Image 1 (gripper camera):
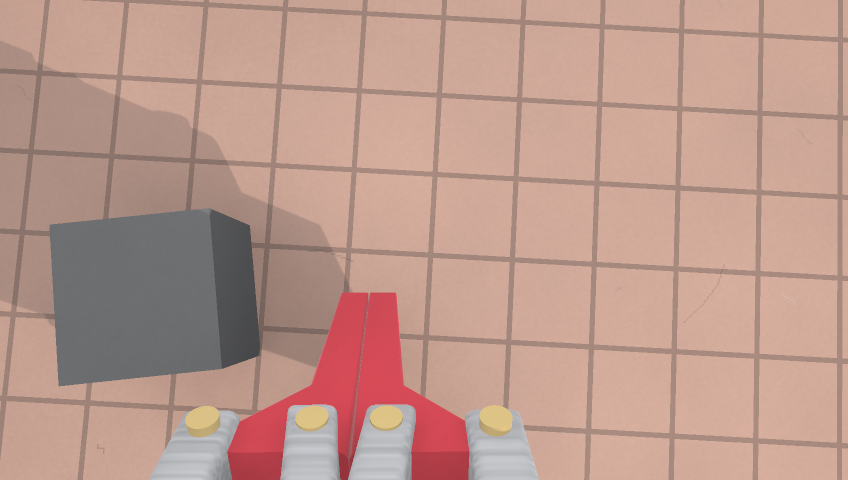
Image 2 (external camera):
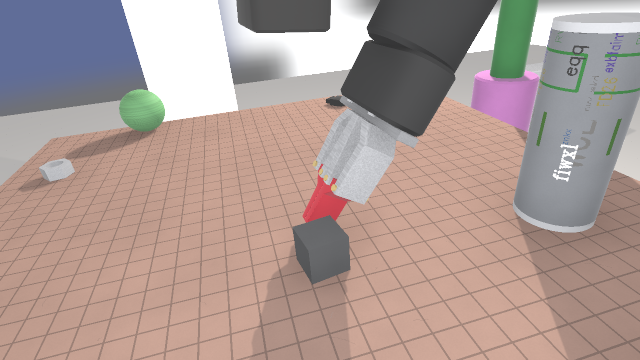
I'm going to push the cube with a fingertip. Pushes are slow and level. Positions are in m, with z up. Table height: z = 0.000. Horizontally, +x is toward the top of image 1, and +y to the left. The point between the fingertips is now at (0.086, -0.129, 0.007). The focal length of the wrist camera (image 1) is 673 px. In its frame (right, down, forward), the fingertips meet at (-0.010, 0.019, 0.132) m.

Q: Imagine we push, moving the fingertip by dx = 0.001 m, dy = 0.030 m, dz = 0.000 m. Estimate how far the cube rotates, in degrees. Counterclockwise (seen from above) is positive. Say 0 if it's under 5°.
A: -30
